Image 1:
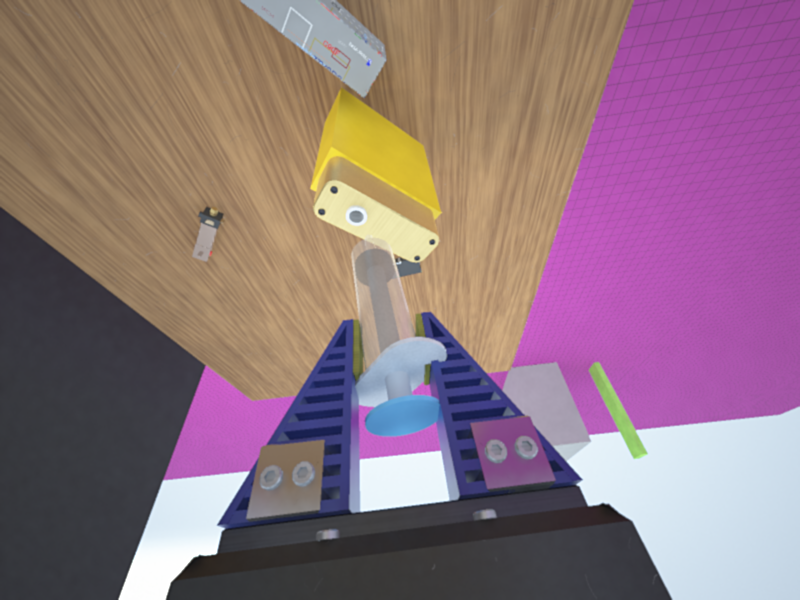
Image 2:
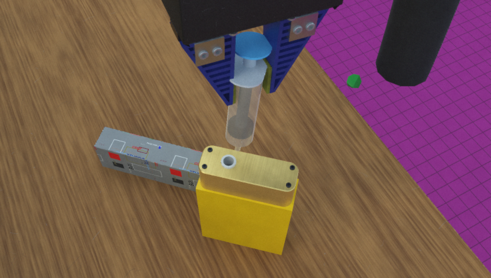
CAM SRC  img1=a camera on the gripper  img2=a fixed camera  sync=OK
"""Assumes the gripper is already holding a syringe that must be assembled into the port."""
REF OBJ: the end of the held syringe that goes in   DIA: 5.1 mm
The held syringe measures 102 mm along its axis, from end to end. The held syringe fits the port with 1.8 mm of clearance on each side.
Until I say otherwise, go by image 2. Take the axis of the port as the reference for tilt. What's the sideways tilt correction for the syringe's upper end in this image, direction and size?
Left, 4°

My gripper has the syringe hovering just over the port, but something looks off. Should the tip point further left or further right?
Further right.

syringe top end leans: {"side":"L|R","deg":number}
{"side":"R","deg":4}

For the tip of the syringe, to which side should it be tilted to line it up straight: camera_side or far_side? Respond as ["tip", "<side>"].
["tip", "far_side"]

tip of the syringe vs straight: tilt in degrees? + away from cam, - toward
-7°

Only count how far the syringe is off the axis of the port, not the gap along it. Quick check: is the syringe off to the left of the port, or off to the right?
It's off to the right.

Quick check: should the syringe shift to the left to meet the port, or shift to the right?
It should shift to the left.
